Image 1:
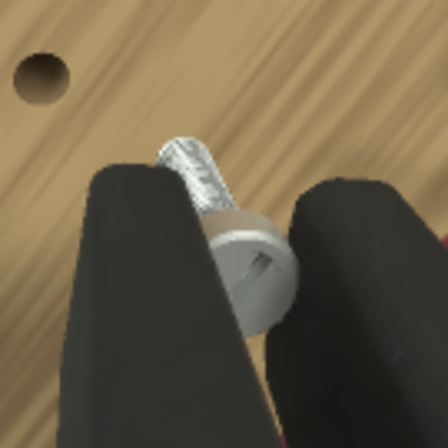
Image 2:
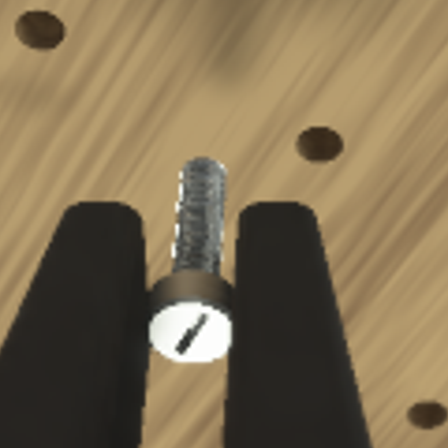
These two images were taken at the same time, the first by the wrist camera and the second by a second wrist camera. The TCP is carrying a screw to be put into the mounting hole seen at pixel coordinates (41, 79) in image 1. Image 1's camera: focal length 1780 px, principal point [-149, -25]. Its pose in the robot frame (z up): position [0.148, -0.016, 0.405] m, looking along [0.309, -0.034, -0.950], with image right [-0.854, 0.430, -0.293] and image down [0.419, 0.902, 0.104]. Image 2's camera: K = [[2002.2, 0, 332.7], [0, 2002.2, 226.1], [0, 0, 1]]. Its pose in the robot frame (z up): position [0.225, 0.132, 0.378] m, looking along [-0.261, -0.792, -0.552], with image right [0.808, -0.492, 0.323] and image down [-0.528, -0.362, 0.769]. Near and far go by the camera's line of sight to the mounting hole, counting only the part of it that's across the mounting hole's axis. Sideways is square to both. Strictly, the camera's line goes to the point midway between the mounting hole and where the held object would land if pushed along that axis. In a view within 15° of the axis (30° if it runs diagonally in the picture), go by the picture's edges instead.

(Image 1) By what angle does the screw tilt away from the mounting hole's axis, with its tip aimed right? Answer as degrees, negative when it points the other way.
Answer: 0

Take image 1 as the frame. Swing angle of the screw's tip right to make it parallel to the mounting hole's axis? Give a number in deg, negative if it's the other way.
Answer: 0

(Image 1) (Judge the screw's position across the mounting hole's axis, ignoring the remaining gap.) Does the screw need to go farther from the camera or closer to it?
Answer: Closer to the camera, by 7.0 mm.
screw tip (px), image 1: [183, 160]
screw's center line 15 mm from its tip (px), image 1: [228, 256]
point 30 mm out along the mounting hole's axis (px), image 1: [101, 267]
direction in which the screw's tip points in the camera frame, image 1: [-0.02, -0.32, 0.95]
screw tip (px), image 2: [204, 172]
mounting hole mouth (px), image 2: [319, 144]
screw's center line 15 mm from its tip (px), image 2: [194, 296]
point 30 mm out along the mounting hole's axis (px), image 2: [316, 395]
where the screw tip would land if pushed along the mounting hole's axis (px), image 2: [207, 120]
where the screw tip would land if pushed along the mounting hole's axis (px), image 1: [165, 122]
